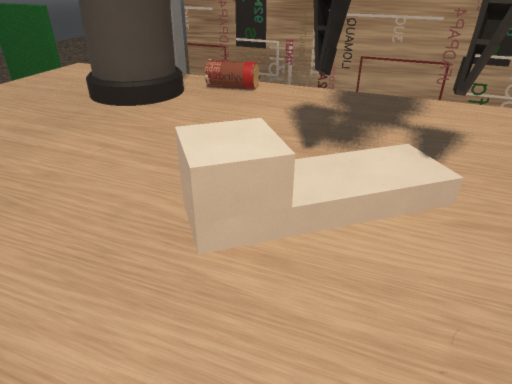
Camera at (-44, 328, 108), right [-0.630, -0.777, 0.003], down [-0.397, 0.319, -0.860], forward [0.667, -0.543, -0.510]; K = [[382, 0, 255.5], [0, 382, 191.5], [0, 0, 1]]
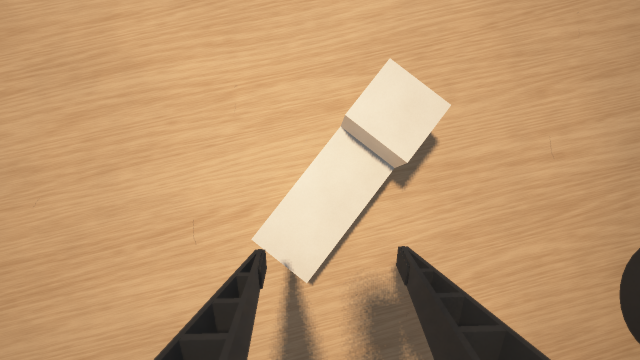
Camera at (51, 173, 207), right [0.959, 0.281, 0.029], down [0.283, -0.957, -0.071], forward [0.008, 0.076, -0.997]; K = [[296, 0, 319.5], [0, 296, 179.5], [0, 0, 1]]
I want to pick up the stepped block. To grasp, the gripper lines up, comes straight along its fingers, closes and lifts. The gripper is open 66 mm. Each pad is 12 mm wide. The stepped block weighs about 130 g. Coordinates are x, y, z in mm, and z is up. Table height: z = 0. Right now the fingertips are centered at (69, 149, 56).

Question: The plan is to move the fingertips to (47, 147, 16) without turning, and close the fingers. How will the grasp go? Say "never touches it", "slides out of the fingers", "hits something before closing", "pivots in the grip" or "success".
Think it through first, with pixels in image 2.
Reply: Open fingertips: (241, 240) and (344, 238)
Their height above the table: 16 mm
Way in: clear.
The fingers overlap it by 2 mm from their tips.
They meet a corner or a slope.
That's too steep for friction to hold.
Answer: slides out of the fingers
